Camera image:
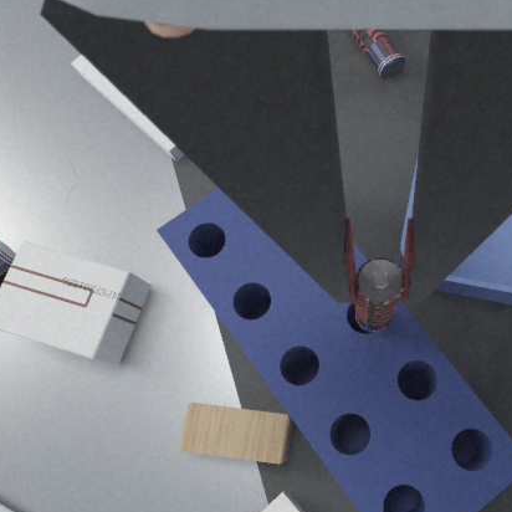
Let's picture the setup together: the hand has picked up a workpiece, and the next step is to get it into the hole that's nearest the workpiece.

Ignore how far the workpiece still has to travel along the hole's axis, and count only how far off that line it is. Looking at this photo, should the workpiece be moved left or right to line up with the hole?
It should be moved left.
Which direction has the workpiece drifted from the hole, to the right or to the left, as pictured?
It has drifted to the right.
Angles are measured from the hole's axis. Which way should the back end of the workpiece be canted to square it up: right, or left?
It should be canted left.
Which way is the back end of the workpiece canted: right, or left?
It's canted right.
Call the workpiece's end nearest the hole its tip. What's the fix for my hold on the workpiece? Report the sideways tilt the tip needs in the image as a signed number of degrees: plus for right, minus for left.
3°
